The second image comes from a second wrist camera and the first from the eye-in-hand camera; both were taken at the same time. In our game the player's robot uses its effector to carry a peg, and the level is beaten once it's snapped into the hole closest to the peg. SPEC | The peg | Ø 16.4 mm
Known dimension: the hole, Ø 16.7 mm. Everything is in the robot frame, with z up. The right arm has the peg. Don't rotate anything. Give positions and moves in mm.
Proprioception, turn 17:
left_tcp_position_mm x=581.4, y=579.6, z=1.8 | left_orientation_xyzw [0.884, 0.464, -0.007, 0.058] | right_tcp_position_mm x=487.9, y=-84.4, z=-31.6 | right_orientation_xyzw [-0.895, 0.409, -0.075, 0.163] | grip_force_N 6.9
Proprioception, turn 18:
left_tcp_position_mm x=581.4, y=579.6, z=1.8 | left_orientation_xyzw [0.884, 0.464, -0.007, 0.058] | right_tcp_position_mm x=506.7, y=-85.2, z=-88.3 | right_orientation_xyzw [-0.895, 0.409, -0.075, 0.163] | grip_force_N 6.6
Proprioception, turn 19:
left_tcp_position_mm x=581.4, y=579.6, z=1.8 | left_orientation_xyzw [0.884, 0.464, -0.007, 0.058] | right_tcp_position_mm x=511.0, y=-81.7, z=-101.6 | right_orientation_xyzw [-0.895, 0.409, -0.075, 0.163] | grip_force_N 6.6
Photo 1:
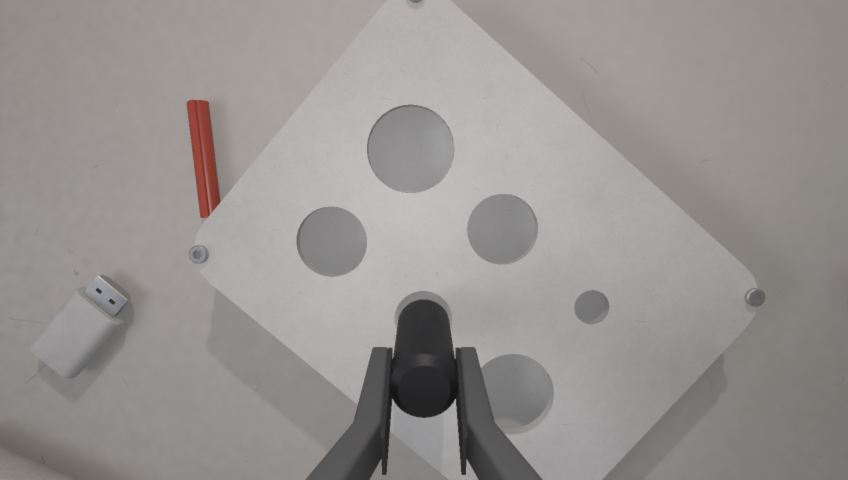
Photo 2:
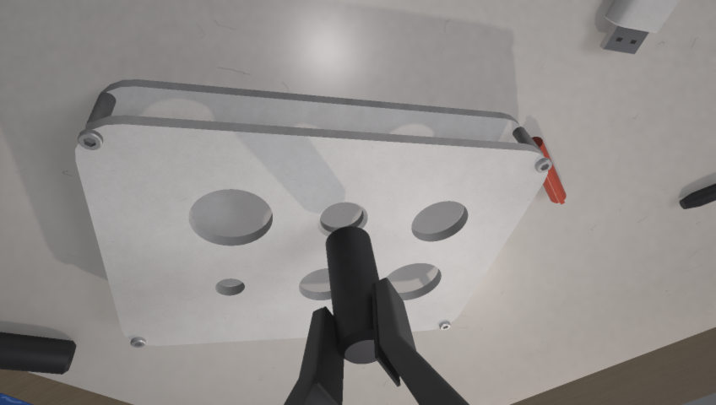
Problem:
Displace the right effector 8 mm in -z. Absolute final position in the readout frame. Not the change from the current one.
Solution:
x=511.0, y=-81.7, z=-109.6
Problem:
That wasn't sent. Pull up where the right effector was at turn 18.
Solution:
x=506.7, y=-85.2, z=-88.3
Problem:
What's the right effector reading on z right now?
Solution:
-101.6
